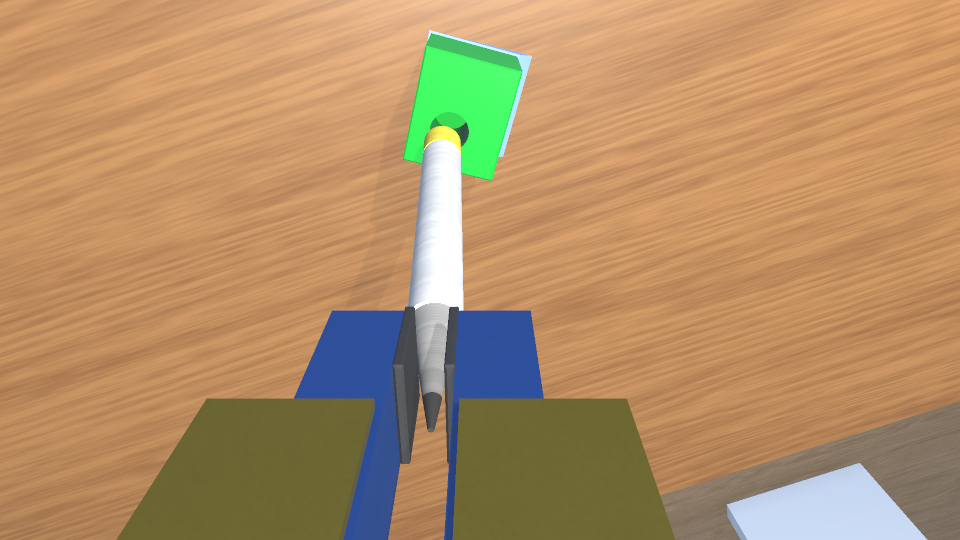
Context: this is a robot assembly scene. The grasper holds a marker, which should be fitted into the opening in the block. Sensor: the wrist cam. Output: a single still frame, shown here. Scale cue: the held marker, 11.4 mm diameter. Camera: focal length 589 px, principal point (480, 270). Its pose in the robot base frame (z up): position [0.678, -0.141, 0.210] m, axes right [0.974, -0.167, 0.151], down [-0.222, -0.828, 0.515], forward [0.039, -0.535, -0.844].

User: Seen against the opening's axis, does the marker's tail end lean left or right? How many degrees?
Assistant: 3 degrees right
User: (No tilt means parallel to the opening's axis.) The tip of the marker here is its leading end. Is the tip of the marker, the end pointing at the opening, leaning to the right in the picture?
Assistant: No
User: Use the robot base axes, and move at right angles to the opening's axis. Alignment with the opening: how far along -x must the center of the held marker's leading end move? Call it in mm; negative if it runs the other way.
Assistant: -2.4
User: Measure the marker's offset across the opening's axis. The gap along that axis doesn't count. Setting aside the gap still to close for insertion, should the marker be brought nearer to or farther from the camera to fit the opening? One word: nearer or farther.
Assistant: nearer
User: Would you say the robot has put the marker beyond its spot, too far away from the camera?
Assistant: Yes
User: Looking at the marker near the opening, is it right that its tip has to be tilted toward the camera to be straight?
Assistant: No
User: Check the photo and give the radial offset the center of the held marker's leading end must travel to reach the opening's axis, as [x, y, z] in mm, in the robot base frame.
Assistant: [2.4, 1.9, 0.2]
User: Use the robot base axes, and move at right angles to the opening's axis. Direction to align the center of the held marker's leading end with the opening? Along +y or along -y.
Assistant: +y
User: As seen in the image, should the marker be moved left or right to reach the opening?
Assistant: Right
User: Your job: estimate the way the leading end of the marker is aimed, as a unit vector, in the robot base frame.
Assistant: [0.13, 0.08, -0.99]
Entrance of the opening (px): (449, 131)
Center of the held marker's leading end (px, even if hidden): (442, 141)
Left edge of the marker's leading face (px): (427, 139)
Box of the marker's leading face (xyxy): [427, 127, 457, 155]
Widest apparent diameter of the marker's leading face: 30 px
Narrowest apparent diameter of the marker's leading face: 28 px
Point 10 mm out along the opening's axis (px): (448, 141)
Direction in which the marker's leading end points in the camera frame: [-0.03, -0.60, 0.80]
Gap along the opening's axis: 3.0 mm
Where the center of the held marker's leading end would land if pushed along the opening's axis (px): (442, 139)
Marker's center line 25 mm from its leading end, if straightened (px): (438, 169)
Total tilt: 8 degrees
